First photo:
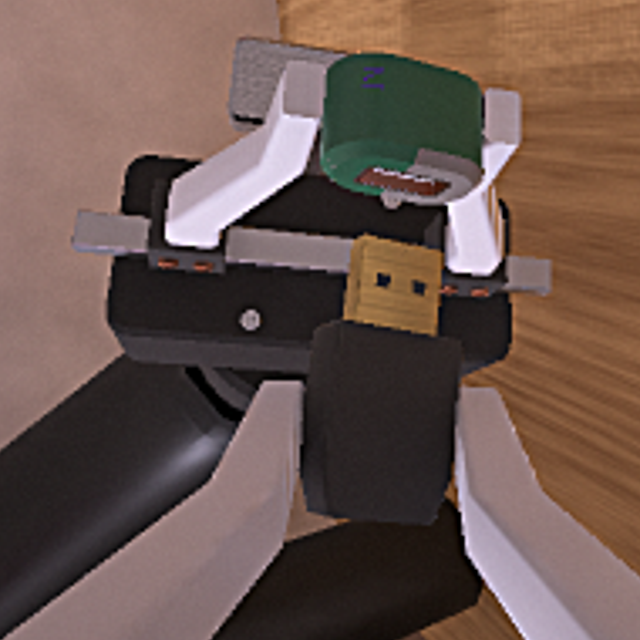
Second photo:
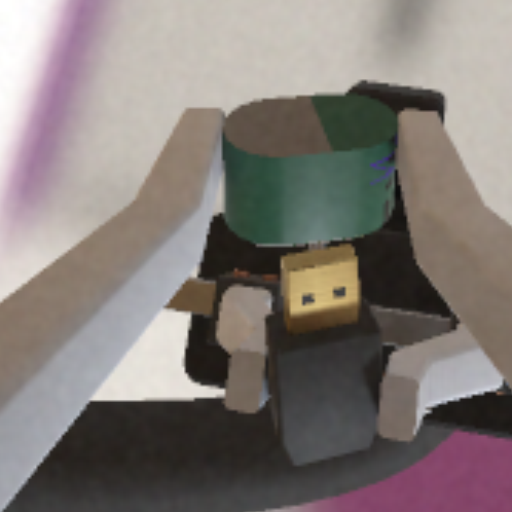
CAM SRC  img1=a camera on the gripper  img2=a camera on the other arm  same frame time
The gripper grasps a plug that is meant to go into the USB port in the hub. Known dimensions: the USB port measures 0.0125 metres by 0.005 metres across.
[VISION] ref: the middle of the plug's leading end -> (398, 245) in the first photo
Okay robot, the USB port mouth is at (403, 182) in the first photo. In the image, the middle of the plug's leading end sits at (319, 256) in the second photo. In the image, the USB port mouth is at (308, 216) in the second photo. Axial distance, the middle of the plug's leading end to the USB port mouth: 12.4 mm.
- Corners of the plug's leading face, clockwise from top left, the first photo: (351, 240), (364, 233), (444, 251), (429, 257)
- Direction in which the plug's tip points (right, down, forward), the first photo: [0.10, -0.96, 0.26]
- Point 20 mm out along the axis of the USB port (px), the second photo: (305, 321)
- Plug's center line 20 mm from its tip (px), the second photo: (323, 362)
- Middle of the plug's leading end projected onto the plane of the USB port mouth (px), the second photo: (321, 192)
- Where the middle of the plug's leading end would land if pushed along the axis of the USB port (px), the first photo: (398, 163)
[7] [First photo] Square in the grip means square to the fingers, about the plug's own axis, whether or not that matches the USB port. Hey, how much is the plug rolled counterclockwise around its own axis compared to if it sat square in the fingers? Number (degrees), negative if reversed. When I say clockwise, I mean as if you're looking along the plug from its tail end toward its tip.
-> -25
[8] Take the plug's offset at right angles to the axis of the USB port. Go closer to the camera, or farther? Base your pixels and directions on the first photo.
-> Farther.
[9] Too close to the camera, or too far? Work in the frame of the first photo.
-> Too close.
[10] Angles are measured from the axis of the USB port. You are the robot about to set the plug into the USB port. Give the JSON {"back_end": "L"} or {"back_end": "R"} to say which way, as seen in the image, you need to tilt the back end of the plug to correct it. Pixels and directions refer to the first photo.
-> {"back_end": "R"}
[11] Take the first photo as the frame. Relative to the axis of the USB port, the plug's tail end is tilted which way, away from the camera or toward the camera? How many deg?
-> Away, 6°
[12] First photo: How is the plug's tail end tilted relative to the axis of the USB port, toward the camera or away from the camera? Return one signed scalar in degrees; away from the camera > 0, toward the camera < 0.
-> +6
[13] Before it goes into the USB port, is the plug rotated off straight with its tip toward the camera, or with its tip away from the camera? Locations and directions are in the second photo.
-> It's rotated with its tip away from the camera.
